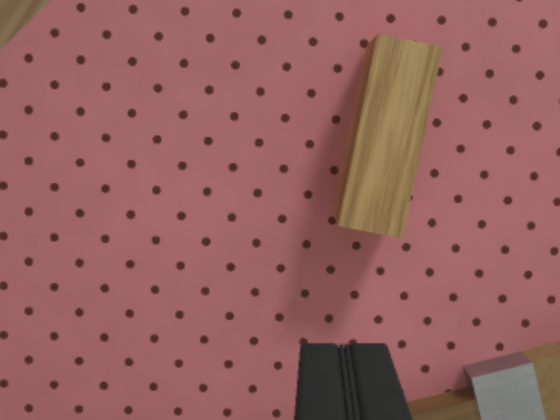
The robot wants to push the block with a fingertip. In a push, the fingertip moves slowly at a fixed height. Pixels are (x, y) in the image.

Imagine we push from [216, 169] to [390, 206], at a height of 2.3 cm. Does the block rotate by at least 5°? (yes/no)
yes

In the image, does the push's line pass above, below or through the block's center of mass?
Below it

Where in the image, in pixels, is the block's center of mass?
[383, 136]

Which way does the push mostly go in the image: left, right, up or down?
right
